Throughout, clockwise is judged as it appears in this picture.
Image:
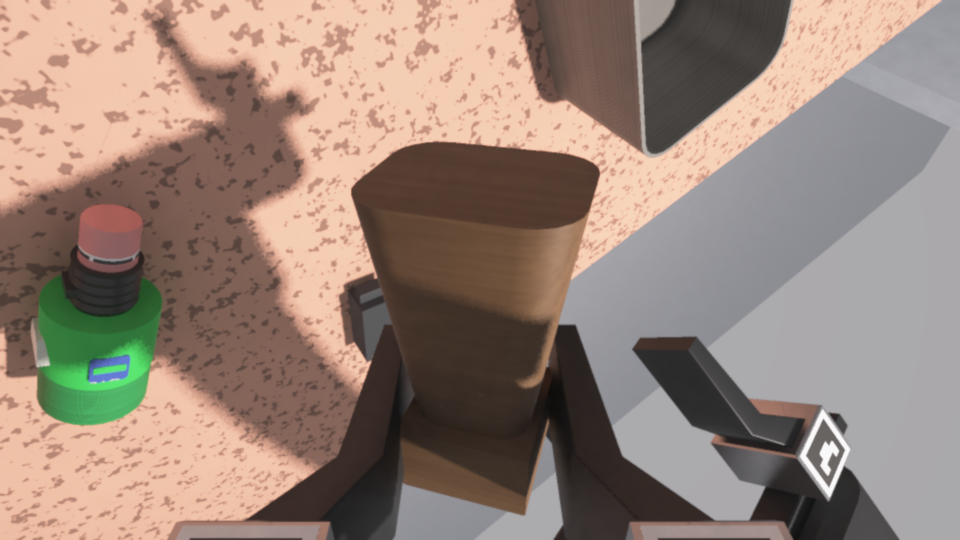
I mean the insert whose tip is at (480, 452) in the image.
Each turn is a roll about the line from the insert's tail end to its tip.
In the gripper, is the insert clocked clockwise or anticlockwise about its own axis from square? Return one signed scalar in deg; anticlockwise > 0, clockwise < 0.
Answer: -17
